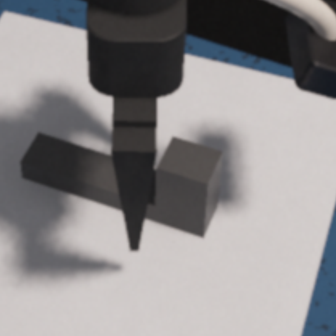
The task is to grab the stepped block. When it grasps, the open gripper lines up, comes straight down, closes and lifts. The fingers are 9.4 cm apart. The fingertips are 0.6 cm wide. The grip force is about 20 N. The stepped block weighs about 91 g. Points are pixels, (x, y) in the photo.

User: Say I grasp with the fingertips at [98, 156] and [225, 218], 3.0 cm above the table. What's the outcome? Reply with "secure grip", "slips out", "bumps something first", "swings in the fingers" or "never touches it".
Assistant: secure grip
